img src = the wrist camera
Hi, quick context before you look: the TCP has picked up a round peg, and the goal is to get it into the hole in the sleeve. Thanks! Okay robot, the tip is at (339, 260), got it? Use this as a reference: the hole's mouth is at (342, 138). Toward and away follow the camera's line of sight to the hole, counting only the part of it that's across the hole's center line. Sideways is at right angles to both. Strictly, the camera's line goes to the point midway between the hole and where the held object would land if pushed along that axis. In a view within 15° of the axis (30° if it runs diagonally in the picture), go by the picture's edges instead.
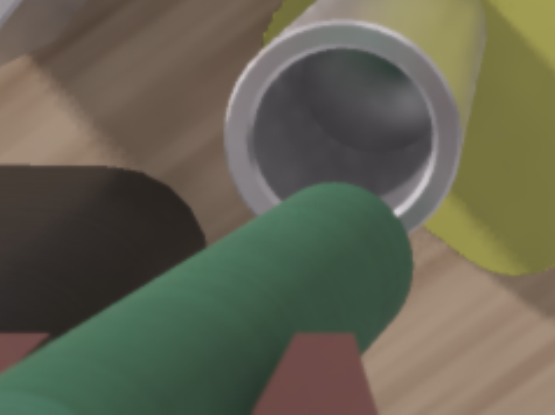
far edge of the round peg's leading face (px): (309, 320)
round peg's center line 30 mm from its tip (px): (212, 367)
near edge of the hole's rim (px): (382, 58)
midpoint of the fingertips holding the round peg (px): (179, 388)
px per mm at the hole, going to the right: 9.6
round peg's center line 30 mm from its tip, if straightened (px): (275, 407)
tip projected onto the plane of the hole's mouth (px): (352, 231)

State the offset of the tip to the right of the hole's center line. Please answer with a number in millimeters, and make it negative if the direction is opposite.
5.2

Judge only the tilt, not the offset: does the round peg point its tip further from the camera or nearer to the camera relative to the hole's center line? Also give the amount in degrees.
further, 1°

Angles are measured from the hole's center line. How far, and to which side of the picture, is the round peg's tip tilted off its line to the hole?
11° to the right

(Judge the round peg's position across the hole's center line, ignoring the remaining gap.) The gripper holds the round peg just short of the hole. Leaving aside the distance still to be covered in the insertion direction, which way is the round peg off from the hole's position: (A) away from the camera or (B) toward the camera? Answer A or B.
A

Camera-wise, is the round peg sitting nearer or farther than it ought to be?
farther
